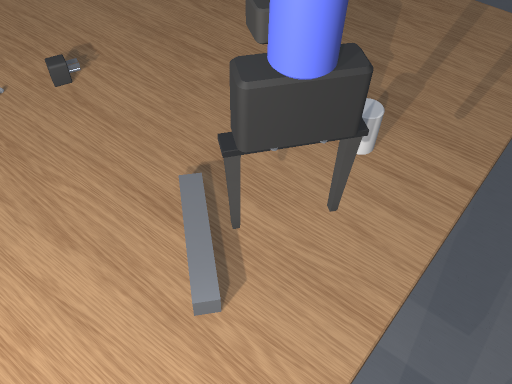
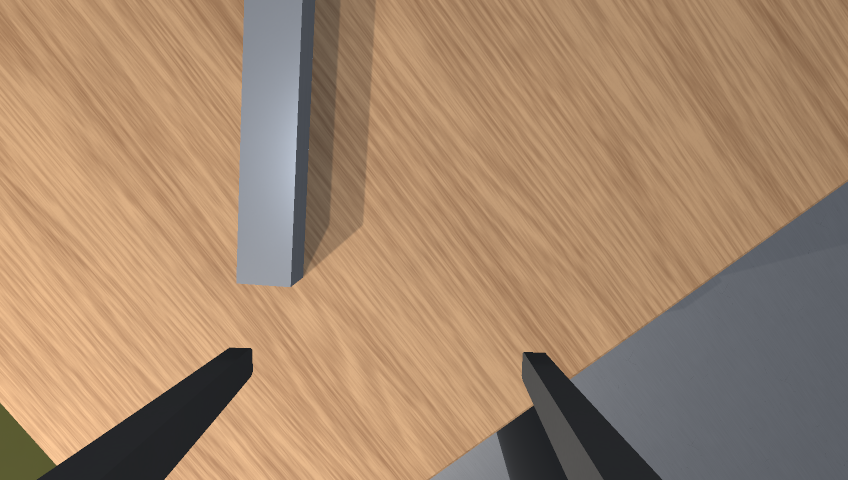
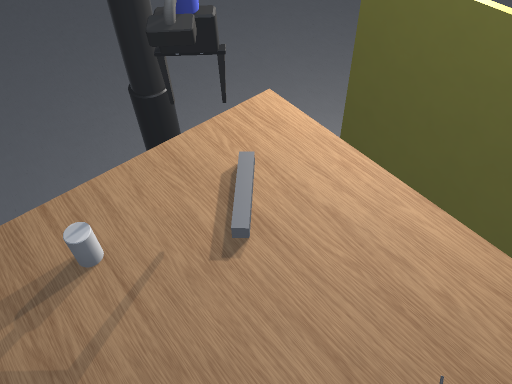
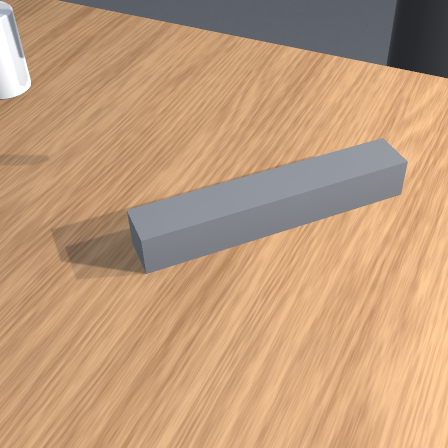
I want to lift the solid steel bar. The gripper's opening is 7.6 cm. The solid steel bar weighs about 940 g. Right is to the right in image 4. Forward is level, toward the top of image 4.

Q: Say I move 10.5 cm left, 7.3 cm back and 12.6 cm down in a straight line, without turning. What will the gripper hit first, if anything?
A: The solid steel bar
